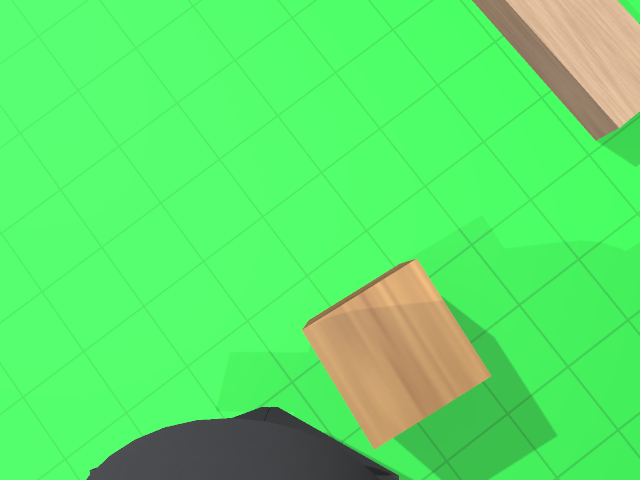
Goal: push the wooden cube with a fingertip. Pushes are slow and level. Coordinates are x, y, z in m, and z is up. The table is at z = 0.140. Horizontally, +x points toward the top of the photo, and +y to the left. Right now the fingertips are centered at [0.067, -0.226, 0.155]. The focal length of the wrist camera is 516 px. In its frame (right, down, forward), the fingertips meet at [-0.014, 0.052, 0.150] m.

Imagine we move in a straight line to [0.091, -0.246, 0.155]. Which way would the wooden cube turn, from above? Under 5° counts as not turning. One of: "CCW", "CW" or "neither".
CW

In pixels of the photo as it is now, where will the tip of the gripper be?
[339, 336]

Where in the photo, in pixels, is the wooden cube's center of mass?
[388, 344]

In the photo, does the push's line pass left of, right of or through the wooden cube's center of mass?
Left of it

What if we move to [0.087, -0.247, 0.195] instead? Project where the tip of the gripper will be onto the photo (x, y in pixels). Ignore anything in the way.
[343, 373]

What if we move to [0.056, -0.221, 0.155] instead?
[253, 459]

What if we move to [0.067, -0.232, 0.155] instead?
[288, 420]

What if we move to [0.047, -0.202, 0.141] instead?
[197, 473]
